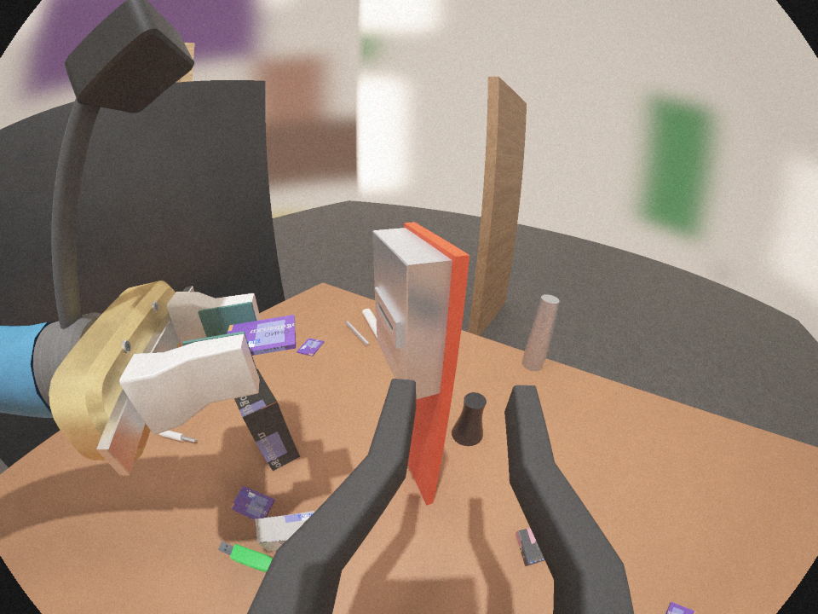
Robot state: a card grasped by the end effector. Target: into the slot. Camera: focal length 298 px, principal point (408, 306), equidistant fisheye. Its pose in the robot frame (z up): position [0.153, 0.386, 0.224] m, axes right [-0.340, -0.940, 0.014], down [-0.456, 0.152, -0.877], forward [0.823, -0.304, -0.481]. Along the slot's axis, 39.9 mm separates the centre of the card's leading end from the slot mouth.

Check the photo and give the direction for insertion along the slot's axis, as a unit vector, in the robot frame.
[0.00, -1.00, 0.00]

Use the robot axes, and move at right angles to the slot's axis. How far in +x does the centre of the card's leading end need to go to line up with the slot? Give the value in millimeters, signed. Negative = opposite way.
-0.1

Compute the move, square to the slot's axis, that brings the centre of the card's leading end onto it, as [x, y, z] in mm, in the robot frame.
[-0.1, 0.0, 0.1]

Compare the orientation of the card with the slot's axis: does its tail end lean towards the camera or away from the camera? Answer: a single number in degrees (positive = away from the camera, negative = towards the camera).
0.0

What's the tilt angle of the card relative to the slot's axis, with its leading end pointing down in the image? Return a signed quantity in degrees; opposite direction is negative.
-0.1

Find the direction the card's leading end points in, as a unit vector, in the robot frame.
[0.00, -1.00, 0.00]

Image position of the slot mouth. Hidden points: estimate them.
(384, 315)

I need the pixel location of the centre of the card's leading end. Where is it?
(295, 330)

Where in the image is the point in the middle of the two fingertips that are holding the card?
(254, 338)

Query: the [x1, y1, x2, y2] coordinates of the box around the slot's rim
[377, 300, 392, 332]

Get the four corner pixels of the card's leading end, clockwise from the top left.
(294, 314), (295, 318), (296, 348), (295, 344)

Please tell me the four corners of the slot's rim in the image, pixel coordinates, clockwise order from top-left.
(377, 300), (392, 327), (392, 332), (377, 305)

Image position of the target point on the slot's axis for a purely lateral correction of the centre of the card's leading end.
(295, 330)

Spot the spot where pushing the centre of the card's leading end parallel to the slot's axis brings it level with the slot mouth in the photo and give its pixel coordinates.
(384, 315)
